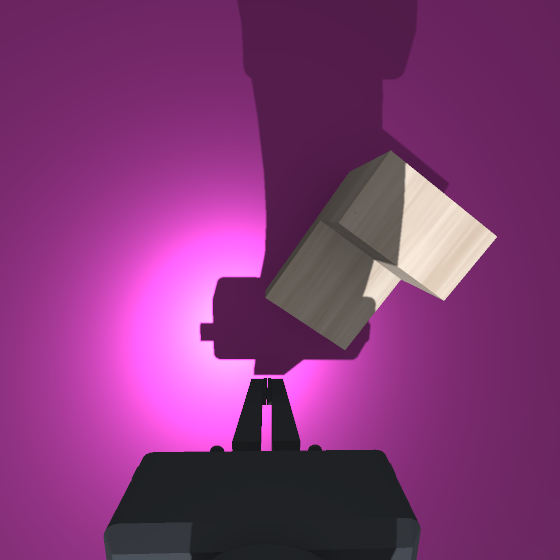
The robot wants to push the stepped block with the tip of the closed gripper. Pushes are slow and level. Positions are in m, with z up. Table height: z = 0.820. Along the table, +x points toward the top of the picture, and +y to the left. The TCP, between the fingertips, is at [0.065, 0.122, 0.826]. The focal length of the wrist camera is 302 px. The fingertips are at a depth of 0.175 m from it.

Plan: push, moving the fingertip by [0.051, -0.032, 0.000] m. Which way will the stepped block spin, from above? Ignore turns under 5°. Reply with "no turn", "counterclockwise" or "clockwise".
no turn
